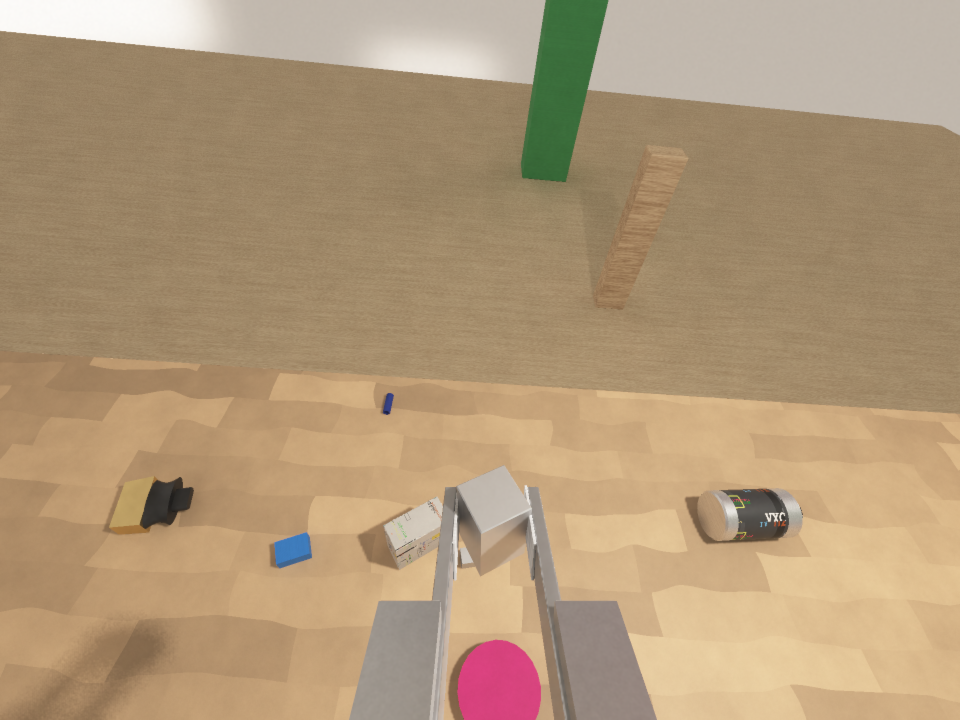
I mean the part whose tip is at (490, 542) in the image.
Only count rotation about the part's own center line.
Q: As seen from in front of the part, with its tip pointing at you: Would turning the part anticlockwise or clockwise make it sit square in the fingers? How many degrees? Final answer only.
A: 27 degrees anticlockwise
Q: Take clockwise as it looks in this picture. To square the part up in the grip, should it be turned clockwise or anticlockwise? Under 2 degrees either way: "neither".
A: clockwise
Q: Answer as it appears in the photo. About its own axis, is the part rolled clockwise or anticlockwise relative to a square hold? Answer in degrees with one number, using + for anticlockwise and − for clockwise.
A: 27
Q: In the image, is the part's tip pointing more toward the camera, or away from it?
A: away
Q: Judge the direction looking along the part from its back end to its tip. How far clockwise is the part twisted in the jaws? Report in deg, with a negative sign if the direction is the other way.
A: -27
